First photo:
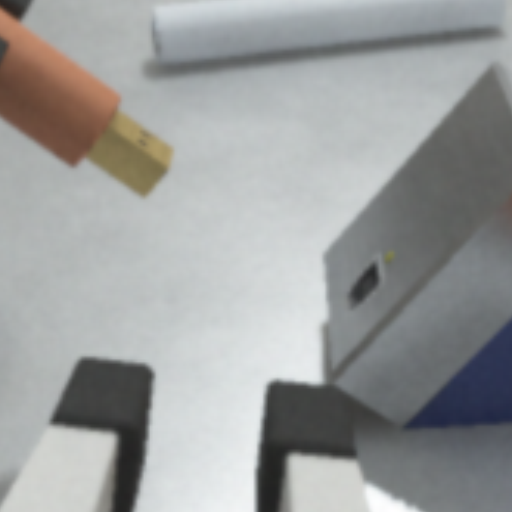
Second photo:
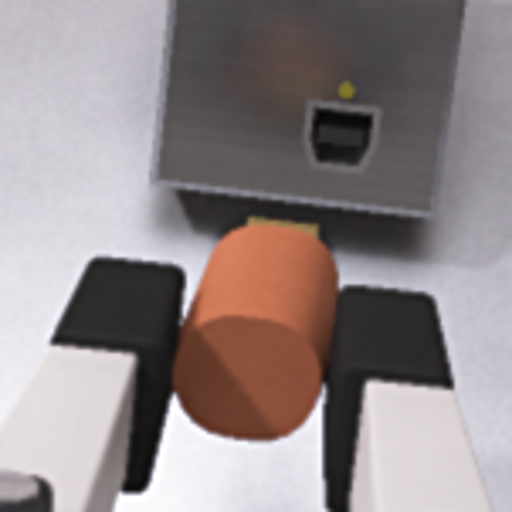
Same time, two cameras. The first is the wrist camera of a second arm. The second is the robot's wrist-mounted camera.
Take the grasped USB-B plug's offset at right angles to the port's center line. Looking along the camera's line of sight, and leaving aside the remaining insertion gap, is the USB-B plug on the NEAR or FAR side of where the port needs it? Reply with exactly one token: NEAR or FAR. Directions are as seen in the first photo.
FAR
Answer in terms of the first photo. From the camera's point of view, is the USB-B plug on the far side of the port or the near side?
The far side
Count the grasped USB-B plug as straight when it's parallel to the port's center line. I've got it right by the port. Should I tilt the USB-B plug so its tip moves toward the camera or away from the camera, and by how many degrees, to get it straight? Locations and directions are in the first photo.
Tip away from the camera, 2°
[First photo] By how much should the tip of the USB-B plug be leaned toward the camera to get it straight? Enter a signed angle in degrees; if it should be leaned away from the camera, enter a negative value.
-2°
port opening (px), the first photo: (363, 286)
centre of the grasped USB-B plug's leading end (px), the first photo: (159, 175)
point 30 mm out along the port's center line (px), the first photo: (213, 183)
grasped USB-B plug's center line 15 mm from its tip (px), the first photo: (82, 121)
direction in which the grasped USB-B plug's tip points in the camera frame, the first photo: [0.79, 0.56, 0.23]
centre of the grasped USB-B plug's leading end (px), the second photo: (280, 251)
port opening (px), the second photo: (340, 137)
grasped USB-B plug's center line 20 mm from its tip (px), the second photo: (266, 304)
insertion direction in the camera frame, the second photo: [-0.01, -0.15, 0.99]
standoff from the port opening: 35.9 mm
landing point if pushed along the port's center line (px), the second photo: (289, 178)
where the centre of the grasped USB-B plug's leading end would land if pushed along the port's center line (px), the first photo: (335, 295)
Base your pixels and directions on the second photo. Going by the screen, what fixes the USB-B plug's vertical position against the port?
Bring it higher
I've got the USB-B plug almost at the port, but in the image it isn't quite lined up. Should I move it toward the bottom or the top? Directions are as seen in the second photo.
top
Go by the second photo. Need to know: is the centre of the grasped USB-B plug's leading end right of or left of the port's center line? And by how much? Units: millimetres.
7.1 mm left
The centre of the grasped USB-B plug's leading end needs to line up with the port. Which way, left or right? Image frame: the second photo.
right
